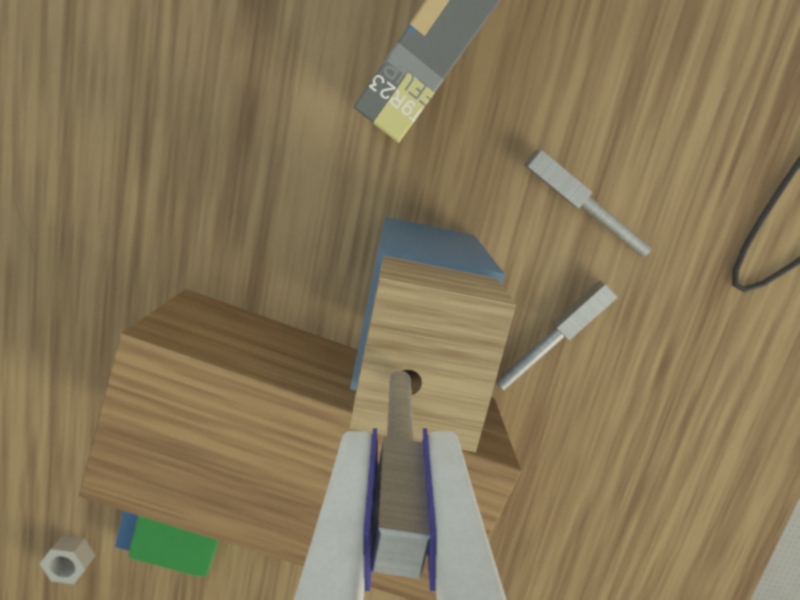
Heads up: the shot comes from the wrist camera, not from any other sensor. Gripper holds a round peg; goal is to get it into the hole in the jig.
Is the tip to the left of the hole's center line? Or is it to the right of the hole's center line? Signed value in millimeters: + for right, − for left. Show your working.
Tip at (400, 379), hole at (407, 382)
Gap along the axis ≈ 1.4 mm
Pushed straight in, it lands at (400, 377)
Its miss has a component of 7.8 px left
Scale that way ≈ 3.73 px/mm
Offset = 7.8 / 3.73 = 2.1 mm
Answer: -2.1
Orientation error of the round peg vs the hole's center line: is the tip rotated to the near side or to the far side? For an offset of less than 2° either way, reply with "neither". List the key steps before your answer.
If it were straight, the round peg would be seen about 24° from end-on
It's seen about 24° from end-on
Its rear end leans 24 - 24 = 0°
Answer: neither
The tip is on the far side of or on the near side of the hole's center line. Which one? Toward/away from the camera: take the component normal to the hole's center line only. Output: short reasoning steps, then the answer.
Tip at (400, 379), hole at (407, 382)
Gap along the axis ≈ 1.4 mm
Pushed straight in, it lands at (400, 377)
Its miss has a component of 5.0 px to the near side
Scale that way ≈ 3.44 px/mm
Offset = 5.0 / 3.44 = 1.5 mm
Answer: Near side
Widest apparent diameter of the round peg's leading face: 17 px
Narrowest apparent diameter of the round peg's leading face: 16 px
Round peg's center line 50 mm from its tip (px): (400, 494)
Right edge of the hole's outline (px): (422, 382)
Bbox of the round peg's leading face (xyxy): [391, 372, 408, 387]
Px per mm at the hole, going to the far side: 3.4
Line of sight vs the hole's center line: 24°
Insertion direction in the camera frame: [0.00, -0.27, 0.96]
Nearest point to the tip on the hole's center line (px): (408, 384)
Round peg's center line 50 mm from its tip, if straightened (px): (400, 494)
